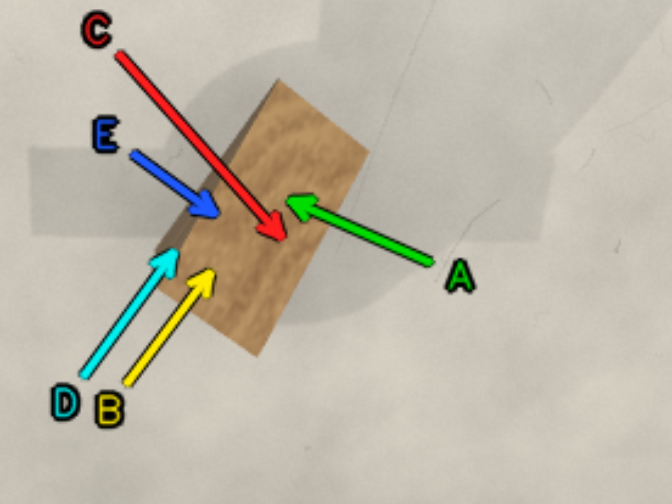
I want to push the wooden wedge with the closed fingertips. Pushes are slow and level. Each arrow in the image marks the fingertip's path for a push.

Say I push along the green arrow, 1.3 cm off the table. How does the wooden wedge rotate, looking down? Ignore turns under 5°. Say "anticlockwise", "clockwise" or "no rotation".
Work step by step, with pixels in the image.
The push goes from (429, 262) to (291, 200).
In the image, it goes mostly left.
The center of mass is at (246, 235).
The push's line passes above the center of mass.
Pushing left, above the center of mass, turns it counterclockwise.
Answer: anticlockwise
